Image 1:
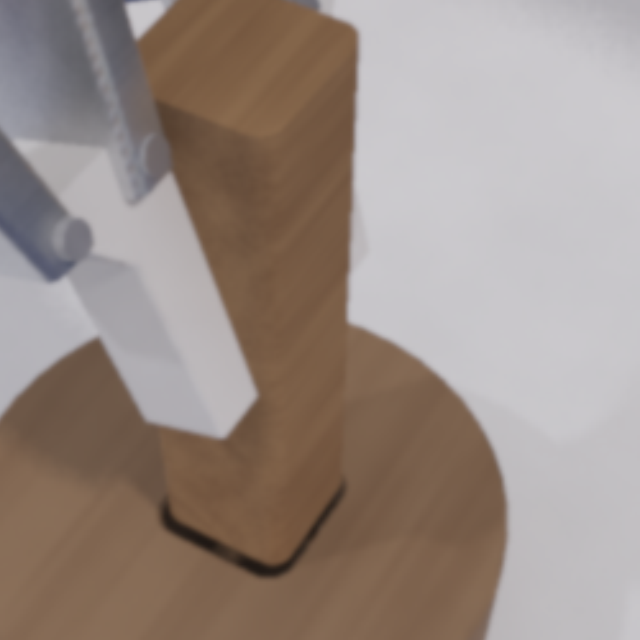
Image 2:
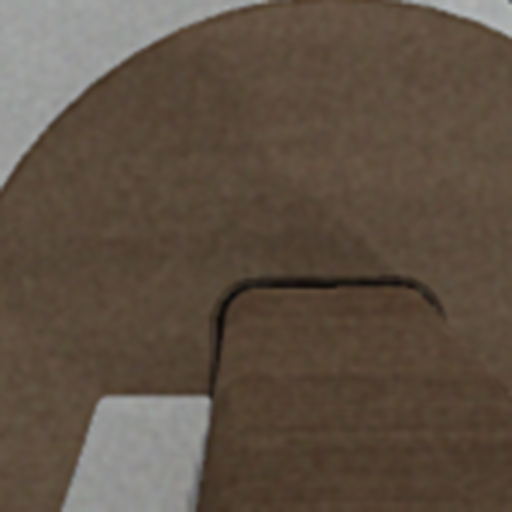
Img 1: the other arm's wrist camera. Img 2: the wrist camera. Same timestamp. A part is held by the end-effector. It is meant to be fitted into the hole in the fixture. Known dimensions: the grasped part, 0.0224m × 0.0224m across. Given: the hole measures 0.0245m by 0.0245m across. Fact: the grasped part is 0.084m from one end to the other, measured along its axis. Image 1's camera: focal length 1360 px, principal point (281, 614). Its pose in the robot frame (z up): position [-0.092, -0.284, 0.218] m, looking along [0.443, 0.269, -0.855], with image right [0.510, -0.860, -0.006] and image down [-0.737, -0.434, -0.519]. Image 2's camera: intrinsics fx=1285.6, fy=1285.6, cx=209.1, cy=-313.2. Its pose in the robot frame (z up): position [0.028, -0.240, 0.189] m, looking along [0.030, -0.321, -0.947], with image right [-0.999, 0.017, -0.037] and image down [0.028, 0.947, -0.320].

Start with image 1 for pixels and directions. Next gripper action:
It's lined up and straight, so push it straight in.

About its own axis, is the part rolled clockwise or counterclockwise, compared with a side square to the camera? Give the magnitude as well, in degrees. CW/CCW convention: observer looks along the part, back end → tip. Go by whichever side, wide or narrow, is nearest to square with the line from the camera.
clockwise, 33.4 degrees

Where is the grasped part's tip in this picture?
(256, 493)

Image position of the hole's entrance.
(252, 499)

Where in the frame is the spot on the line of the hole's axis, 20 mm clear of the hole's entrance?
(249, 422)

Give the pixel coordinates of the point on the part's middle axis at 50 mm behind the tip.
(246, 271)

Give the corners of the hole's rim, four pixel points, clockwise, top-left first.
(228, 421), (351, 478), (277, 583), (151, 520)

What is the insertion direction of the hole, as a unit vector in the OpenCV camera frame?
[0.01, 0.52, 0.86]

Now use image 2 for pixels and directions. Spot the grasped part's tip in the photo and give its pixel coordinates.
(333, 404)

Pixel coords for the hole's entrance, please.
(331, 409)

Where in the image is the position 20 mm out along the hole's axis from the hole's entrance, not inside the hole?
(342, 455)

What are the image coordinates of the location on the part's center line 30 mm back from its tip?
(353, 481)

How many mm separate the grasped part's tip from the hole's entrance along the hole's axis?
2.5 mm

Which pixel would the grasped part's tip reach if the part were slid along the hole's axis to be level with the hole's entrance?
(331, 399)

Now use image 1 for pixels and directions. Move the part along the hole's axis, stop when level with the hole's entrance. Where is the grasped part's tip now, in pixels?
(256, 502)
